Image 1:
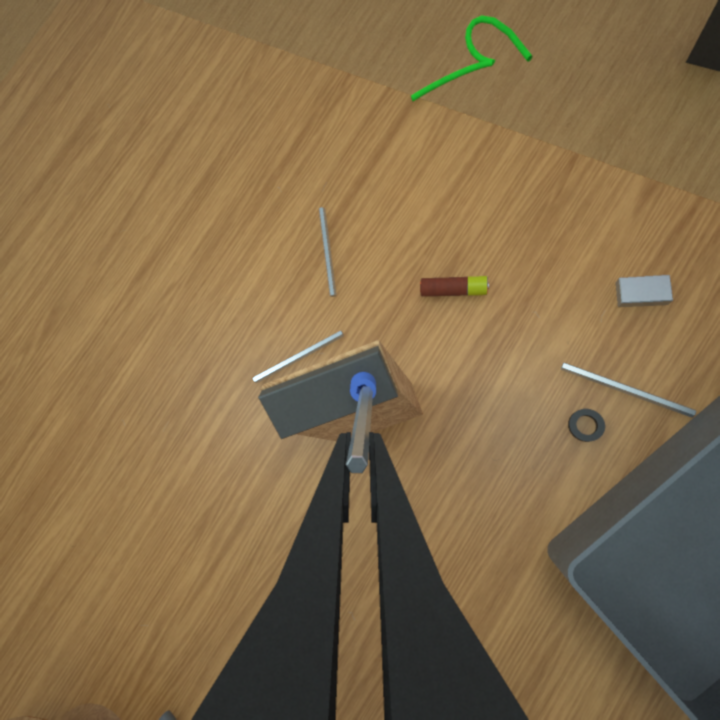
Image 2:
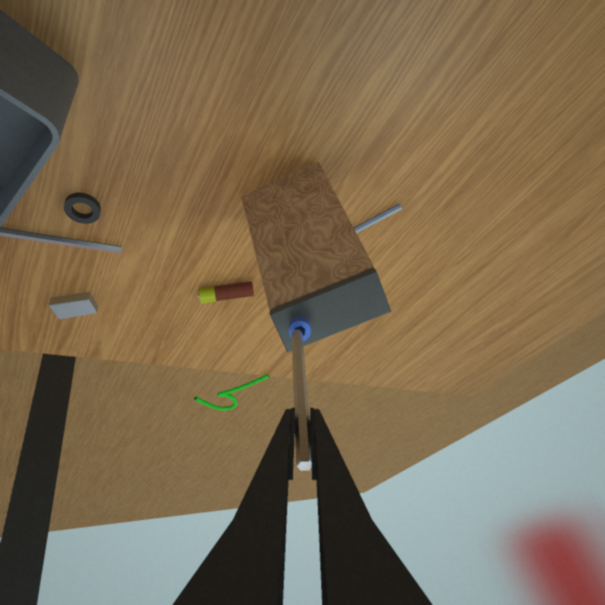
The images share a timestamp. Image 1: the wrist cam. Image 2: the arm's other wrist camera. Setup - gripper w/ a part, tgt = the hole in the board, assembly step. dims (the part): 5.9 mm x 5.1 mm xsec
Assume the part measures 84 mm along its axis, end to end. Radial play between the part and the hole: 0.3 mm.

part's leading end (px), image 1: [366, 391]
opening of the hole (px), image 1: [363, 390]
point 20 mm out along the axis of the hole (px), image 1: [362, 410]
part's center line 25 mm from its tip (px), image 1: [364, 406]
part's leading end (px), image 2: [296, 333]
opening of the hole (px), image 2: [299, 331]
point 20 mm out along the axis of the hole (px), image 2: [300, 345]
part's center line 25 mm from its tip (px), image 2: [298, 361]
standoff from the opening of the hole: 2.0 mm
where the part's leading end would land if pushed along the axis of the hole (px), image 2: [296, 332]
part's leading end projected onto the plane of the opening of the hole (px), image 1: [366, 389]
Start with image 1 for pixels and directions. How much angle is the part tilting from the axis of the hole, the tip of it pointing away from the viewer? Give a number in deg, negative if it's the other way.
+11
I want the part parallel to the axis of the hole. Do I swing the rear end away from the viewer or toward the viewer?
away
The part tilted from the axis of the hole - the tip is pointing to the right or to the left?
right
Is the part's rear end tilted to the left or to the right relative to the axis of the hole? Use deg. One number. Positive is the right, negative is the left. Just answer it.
-2
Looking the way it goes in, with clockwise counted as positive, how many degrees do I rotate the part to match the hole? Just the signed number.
-23
